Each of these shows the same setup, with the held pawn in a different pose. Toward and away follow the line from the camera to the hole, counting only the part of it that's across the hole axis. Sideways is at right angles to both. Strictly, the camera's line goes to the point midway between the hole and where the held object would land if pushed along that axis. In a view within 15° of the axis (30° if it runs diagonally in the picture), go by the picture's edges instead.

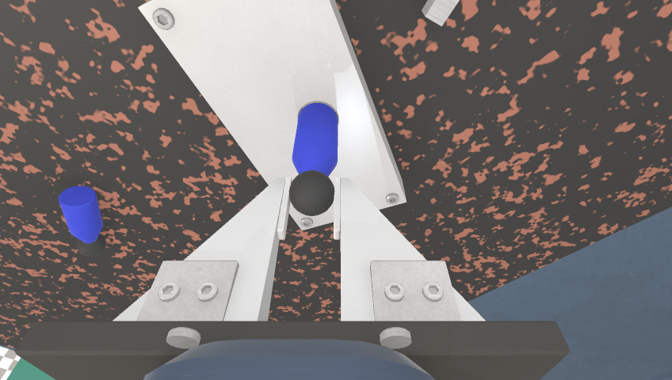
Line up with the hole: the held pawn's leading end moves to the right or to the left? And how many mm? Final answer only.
0 mm
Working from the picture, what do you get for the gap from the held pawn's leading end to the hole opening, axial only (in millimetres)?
0 mm

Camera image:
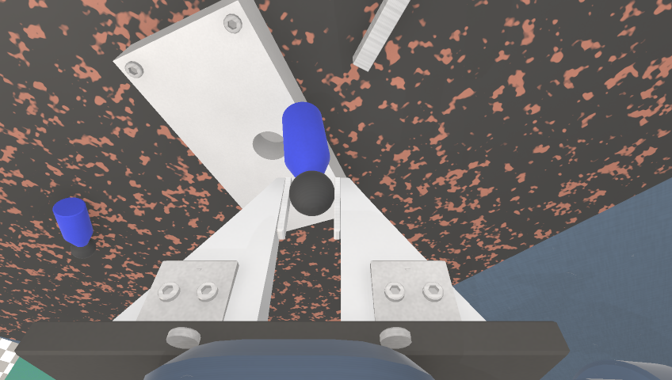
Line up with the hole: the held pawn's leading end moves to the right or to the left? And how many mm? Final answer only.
left, 10 mm
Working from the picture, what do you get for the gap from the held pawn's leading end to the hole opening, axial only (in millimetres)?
13 mm

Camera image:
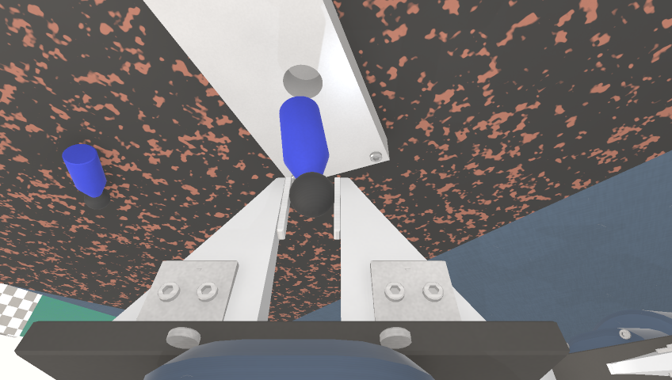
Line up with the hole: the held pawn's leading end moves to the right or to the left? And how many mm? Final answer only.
0 mm
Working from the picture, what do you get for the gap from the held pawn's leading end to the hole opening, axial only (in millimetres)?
17 mm

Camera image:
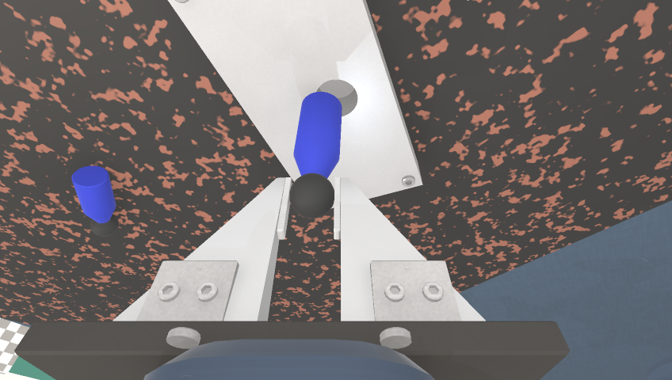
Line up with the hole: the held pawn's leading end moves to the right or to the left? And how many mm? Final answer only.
right, 5 mm
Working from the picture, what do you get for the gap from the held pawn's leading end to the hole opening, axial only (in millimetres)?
3 mm

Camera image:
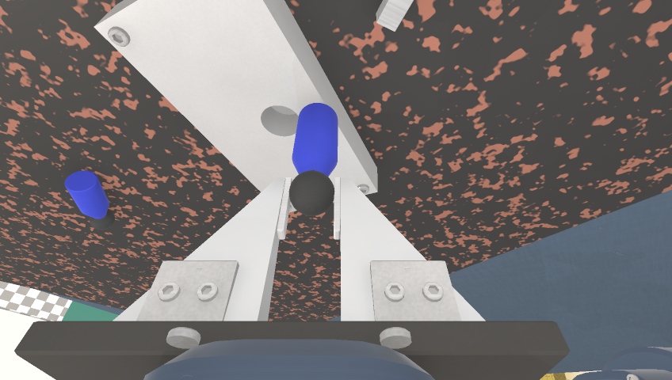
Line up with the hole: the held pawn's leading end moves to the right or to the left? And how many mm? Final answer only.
left, 14 mm
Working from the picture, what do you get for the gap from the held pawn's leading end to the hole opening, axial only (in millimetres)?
3 mm

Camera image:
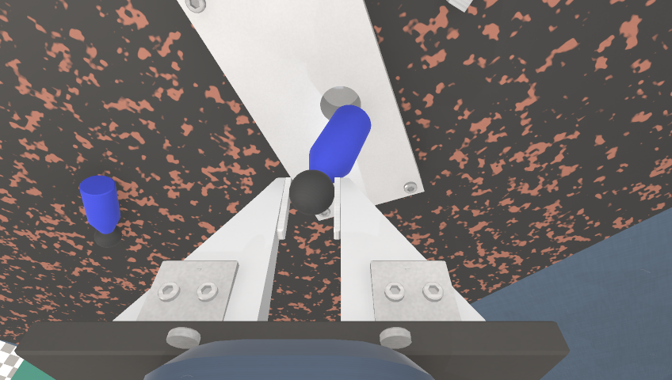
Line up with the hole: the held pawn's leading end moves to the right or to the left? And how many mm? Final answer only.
left, 4 mm
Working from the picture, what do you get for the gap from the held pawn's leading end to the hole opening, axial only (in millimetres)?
7 mm

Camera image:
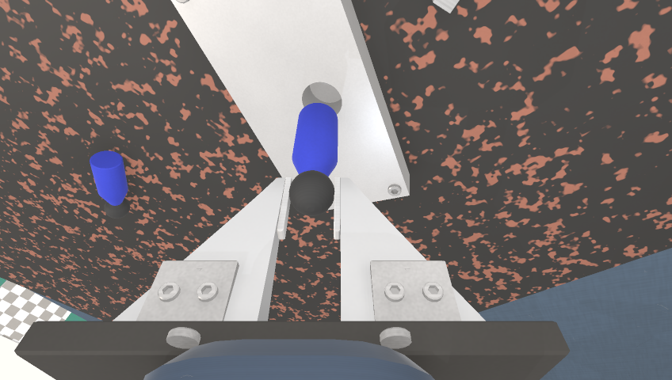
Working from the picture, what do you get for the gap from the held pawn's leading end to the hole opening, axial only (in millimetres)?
7 mm

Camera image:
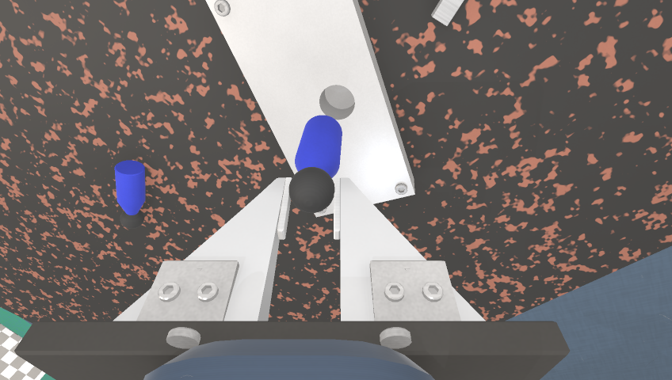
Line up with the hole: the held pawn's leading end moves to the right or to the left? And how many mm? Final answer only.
0 mm
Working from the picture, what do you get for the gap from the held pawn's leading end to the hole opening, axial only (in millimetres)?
23 mm
